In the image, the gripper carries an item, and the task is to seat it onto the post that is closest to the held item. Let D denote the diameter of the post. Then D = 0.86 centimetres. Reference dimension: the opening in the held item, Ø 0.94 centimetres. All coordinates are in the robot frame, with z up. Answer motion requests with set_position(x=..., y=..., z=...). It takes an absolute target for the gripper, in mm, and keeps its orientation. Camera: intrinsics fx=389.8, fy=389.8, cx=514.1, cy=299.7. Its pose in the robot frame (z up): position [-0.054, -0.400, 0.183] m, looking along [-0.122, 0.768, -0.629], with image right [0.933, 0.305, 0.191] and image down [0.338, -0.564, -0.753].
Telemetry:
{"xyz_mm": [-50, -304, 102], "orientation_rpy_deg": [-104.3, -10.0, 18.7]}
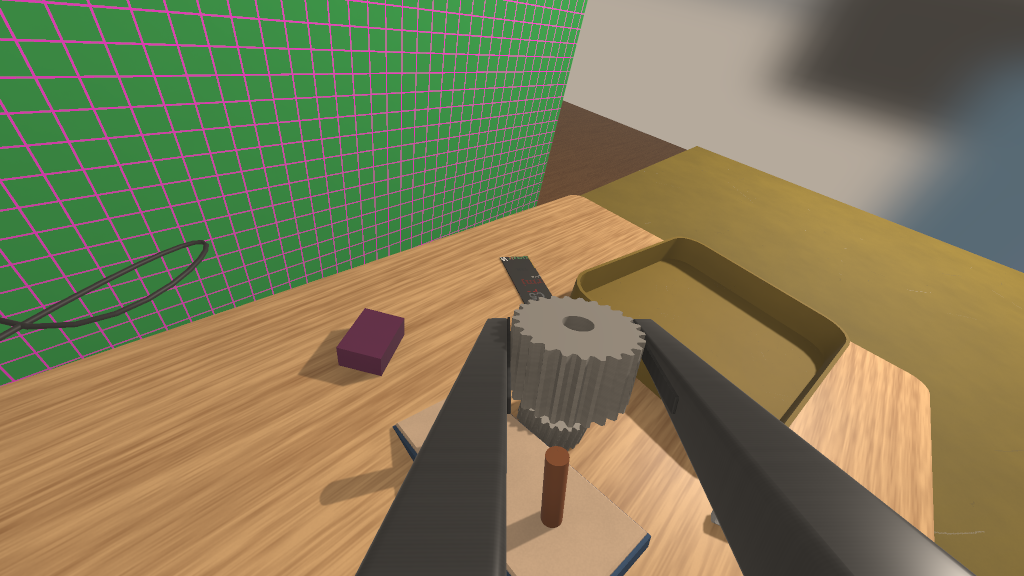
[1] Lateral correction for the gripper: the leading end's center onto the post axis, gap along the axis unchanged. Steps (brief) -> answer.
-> Now at [-50, -304, 102]
Move by [-1, 1, 0]
x: -50 - 1 = -51
y: -304 + 1 = -303
z: 102 + 0 = 102
Answer: set_position(x=-51, y=-303, z=102)
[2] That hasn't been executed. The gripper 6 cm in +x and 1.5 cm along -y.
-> set_position(x=10, y=-319, z=102)
